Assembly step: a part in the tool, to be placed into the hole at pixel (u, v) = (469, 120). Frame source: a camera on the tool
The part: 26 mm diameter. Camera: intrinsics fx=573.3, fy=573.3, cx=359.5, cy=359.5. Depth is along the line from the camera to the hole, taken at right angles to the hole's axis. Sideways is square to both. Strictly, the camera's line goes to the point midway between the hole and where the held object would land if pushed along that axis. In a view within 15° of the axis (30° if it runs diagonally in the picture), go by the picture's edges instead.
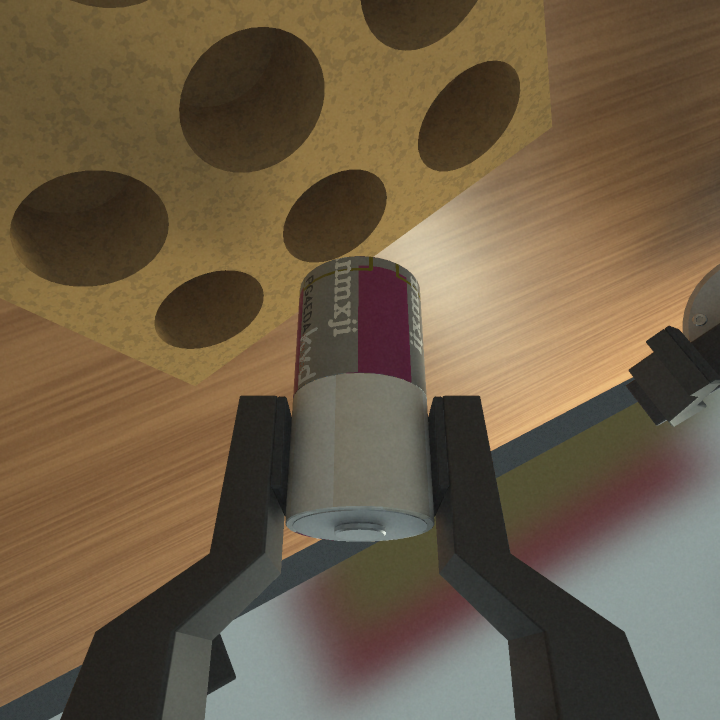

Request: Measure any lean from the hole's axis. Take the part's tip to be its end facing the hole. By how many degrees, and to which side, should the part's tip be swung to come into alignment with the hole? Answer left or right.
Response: 25 degrees, left
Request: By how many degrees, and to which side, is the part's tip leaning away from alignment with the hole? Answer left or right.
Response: 25 degrees, right
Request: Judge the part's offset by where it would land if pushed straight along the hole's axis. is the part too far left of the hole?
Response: yes
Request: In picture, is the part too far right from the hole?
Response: No
